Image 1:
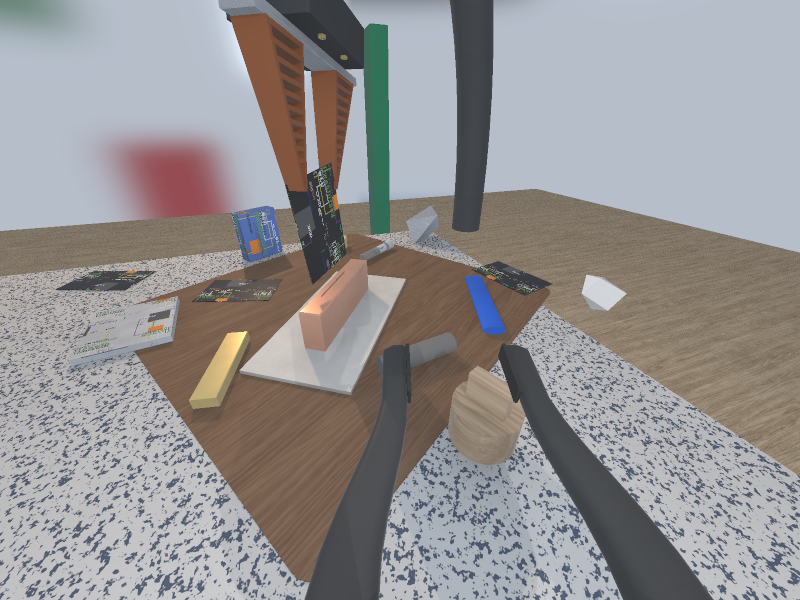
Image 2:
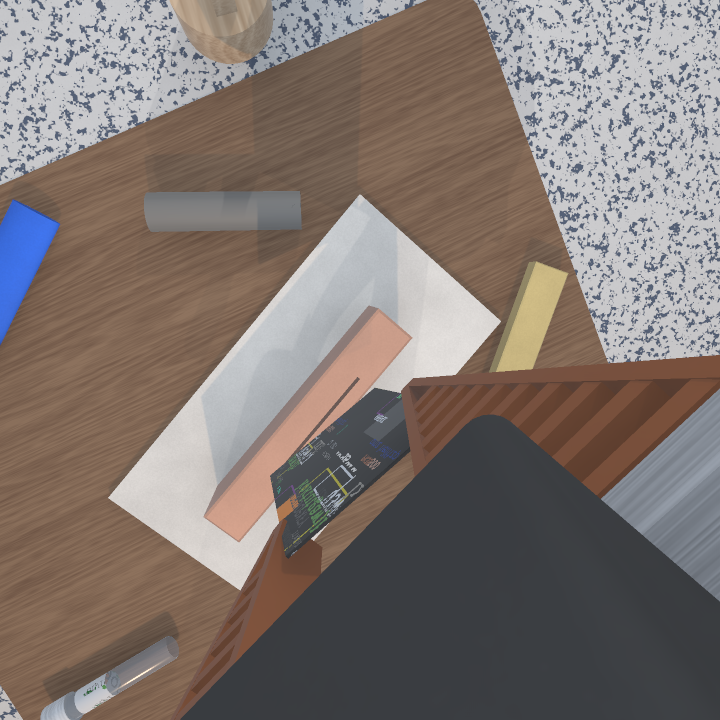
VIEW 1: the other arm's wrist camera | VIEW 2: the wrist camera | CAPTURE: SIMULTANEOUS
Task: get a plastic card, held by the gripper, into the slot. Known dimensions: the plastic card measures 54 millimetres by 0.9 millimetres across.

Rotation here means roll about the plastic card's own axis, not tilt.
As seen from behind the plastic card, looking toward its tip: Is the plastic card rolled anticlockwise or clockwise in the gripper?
clockwise
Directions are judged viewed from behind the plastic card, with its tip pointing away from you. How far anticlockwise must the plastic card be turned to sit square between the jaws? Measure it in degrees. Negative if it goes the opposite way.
12
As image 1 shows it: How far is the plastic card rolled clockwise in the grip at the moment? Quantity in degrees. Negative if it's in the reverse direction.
12
